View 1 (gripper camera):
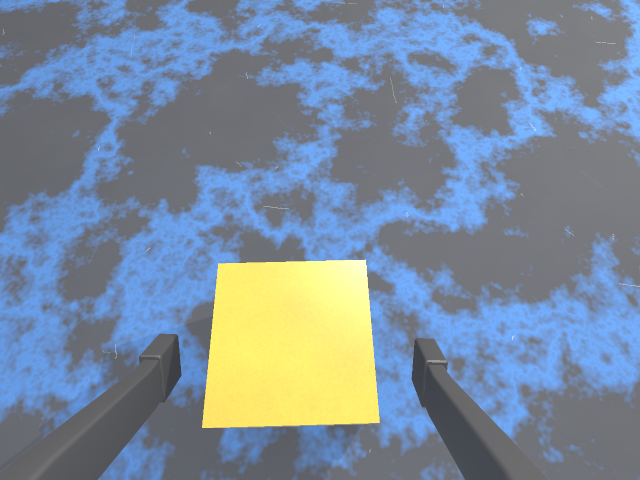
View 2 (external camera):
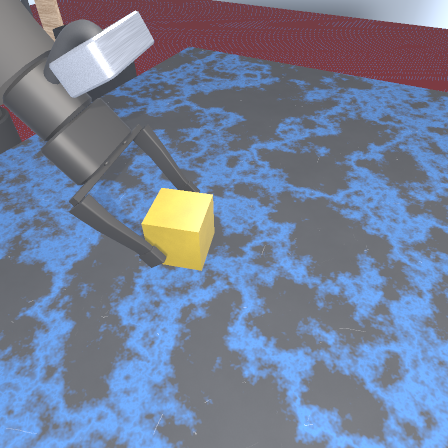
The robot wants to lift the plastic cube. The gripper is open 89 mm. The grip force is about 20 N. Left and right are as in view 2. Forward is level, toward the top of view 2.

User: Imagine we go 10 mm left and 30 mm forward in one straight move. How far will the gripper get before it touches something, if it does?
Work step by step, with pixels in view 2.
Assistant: Path of the gripper's tip: (177, 226) to (170, 206)
Height above the table: 30 mm to 30 mm
After 21 mm, a finger hits the plastic cube at (143, 233).
Answer: About 21 mm
